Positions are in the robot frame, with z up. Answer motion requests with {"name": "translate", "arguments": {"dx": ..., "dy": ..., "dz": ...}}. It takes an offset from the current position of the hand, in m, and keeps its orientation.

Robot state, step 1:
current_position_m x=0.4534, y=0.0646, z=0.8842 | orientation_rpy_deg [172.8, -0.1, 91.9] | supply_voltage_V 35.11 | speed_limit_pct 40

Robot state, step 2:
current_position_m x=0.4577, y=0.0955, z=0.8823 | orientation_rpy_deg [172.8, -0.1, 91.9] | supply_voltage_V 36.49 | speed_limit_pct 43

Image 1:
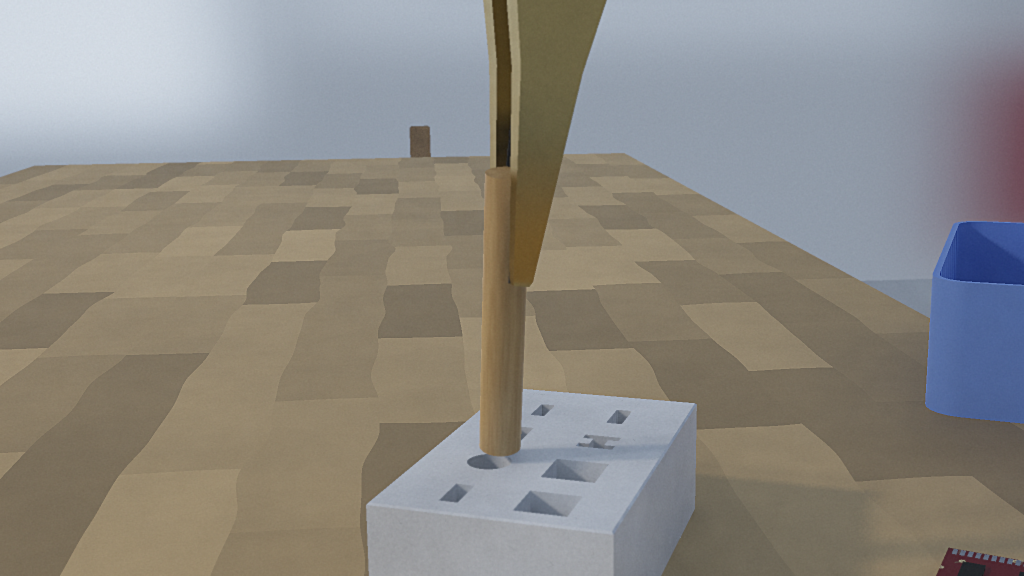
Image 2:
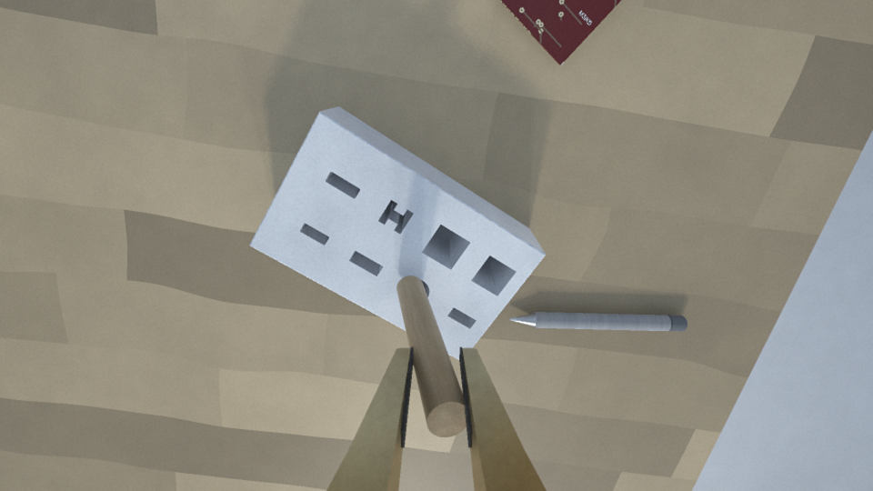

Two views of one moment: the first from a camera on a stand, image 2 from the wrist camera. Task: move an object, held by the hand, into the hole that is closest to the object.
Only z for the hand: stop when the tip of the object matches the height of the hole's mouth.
{"name": "translate", "arguments": {"dx": 0.0000, "dy": 0.0000, "dz": -0.0033}}

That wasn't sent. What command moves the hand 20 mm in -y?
{"name": "translate", "arguments": {"dx": 0.0000, "dy": -0.0200, "dz": 0.0000}}
